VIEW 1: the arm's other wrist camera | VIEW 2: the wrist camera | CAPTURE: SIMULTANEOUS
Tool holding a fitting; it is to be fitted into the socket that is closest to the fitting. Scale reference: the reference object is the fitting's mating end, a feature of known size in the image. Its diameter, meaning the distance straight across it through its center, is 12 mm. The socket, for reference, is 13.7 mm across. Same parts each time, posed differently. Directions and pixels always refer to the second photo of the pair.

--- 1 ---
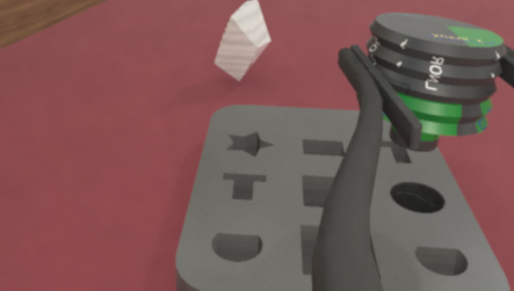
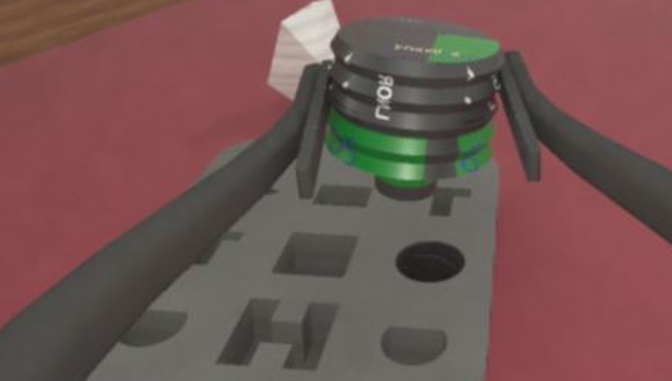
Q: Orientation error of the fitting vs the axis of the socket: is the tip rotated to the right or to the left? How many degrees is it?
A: Left, 5 degrees
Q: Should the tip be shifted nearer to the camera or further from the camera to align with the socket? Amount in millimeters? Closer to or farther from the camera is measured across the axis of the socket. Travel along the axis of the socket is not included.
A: Further, 3.1 mm
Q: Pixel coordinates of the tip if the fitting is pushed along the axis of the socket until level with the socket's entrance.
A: (405, 270)

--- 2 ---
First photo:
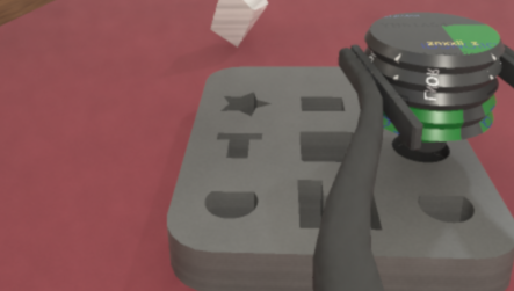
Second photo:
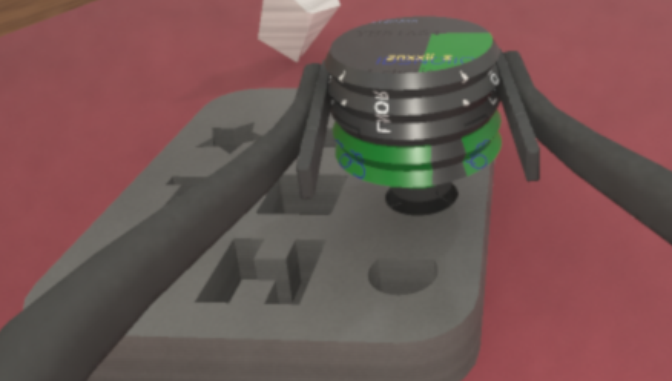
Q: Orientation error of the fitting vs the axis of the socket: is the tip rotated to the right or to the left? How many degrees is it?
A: 0 degrees
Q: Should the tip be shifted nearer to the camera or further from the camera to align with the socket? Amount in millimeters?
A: Further, 0.1 mm
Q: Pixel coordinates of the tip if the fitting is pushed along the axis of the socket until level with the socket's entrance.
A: (422, 195)

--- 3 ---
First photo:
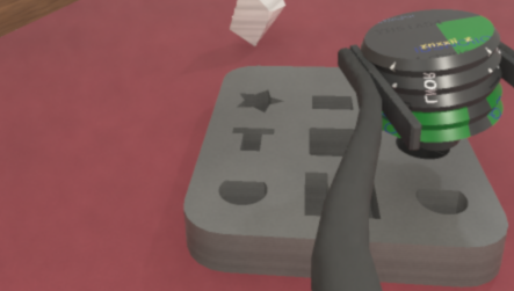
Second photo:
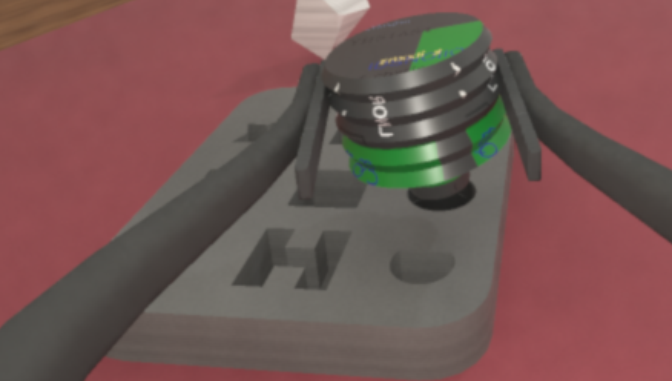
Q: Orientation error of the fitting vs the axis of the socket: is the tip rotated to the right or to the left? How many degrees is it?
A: Right, 10 degrees
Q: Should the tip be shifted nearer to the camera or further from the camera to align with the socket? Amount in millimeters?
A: Further, 8.1 mm
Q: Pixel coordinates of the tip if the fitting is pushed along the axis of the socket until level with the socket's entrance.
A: (442, 213)
